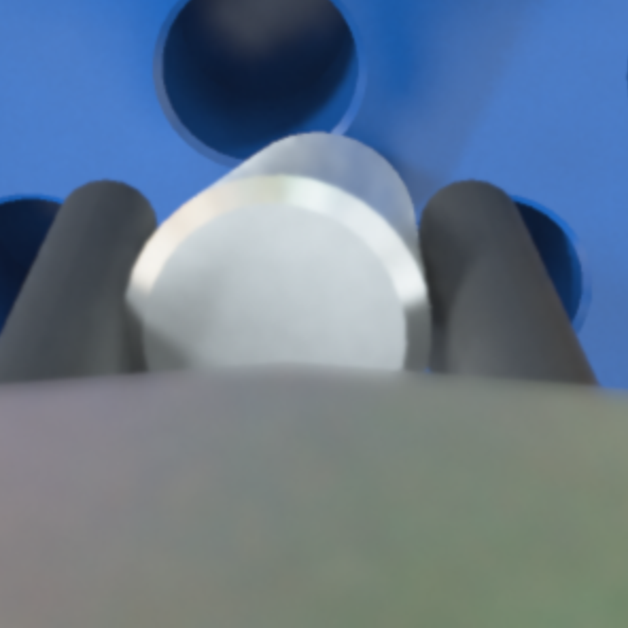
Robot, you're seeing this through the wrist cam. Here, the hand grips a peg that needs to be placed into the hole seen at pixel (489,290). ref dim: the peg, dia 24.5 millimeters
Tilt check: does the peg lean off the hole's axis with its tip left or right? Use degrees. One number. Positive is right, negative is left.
1

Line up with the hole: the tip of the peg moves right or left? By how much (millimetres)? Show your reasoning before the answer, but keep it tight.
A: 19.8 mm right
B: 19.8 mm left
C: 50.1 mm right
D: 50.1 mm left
Tip at (319, 228), hole at (489, 290)
Gap along the axis ≈ 2.8 mm
Pushed straight in, it lands at (318, 220)
Its miss has a component of 152.0 px left
Scale that way ≈ 7.69 px/mm
Offset = 152.0 / 7.69 = 19.8 mm
Answer: A

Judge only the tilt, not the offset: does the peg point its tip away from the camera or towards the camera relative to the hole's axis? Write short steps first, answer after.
Tip at (319, 228)
50 mm back along its center line: (290, 296)
If it were straight, that would be at (331, 426)
The difference has a component of 127.9 px towards the camera
At about 10.11 px/mm, that's 127.9 / 10.11 = 12.7 mm
Its tail end leans asin(12.7 / 50) = 15° that way, so its tip points away from the camera
Answer: Away

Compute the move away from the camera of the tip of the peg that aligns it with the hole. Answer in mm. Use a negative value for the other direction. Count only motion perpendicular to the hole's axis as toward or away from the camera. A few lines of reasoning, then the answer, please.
Tip at (319, 228), hole at (489, 290)
Gap along the axis ≈ 2.8 mm
Pushed straight in, it lands at (318, 220)
Its miss has a component of 103.3 px towards the camera
Scale that way ≈ 7.18 px/mm
Offset = 103.3 / 7.18 = 14.4 mm
Answer: 14.4
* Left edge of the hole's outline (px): (396, 309)
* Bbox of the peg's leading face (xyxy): [239, 148, 399, 307]
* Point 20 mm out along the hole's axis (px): (514, 360)
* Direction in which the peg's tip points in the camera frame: [0.07, 0.00, 1.00]
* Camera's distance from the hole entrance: 18.2 cm
